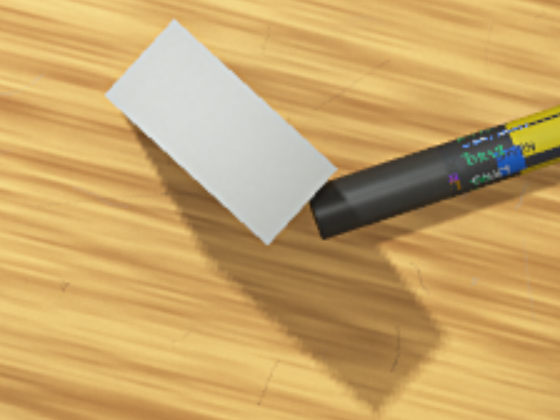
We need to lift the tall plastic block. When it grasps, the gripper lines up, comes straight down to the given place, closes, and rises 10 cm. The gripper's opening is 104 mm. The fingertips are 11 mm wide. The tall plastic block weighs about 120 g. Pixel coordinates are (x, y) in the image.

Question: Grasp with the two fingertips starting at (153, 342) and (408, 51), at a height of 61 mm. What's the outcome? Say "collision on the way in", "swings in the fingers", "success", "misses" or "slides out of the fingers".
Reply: success
